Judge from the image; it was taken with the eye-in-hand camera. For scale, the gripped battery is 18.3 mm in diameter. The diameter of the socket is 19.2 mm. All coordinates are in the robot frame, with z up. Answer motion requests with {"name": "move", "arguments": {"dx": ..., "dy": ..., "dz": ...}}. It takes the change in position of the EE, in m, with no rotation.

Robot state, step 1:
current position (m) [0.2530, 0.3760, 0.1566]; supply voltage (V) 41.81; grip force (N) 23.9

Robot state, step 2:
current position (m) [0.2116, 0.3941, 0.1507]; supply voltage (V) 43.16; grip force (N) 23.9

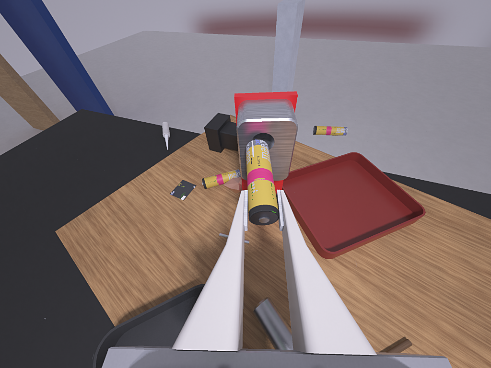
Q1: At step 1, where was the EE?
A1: [0.2530, 0.3760, 0.1566]

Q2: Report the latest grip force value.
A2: 23.9 N

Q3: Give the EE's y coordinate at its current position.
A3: 0.3941 m

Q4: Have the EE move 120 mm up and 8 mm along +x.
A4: {"name": "move", "arguments": {"dx": 0.0080, "dy": 0.0000, "dz": 0.1200}}
